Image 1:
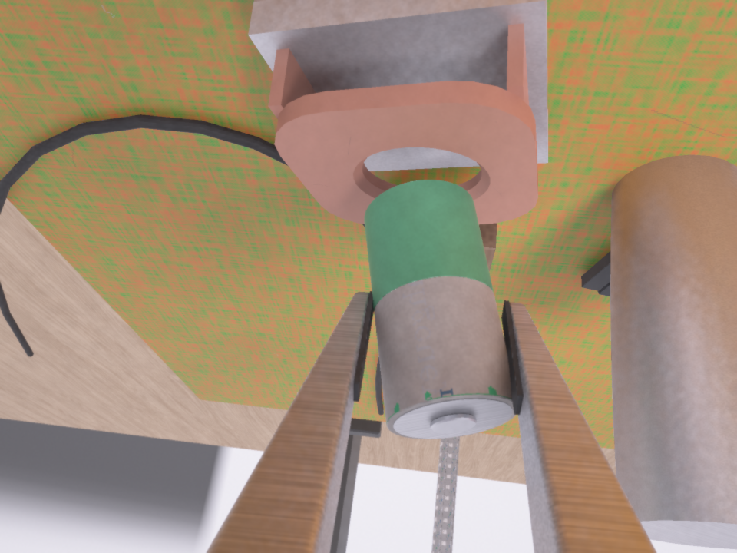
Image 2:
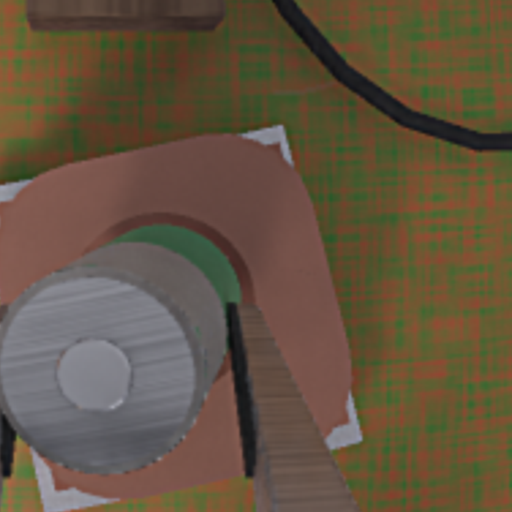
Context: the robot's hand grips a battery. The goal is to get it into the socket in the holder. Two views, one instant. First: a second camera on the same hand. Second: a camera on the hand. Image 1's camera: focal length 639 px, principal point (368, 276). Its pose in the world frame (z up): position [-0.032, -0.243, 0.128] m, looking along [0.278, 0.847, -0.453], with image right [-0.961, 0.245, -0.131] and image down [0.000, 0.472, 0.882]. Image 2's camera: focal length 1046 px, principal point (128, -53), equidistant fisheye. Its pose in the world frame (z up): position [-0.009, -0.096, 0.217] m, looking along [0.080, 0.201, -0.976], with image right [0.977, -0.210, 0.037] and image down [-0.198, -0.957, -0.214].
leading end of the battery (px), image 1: (418, 213)
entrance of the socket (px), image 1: (420, 181)
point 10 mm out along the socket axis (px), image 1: (418, 219)
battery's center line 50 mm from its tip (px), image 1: (452, 420)
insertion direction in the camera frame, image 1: [0.09, -0.95, 0.30]
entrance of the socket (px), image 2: (161, 305)
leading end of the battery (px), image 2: (162, 302)
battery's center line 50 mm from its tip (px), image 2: (95, 373)
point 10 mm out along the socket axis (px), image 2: (162, 302)
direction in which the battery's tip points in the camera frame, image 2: [0.19, 0.16, 0.97]
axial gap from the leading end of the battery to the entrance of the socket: 8.5 mm
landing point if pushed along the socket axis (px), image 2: (160, 304)
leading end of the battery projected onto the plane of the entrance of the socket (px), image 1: (421, 181)
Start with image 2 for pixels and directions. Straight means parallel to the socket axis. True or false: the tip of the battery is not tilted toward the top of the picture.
False
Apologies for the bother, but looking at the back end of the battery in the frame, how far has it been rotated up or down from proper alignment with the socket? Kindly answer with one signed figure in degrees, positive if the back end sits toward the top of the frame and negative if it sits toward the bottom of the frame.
-12.7°
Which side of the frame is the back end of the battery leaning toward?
Left
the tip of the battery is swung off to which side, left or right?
right
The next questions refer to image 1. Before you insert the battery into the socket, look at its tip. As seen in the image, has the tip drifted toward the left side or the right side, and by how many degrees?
The left side, 10.7 degrees
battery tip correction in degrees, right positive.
10.7
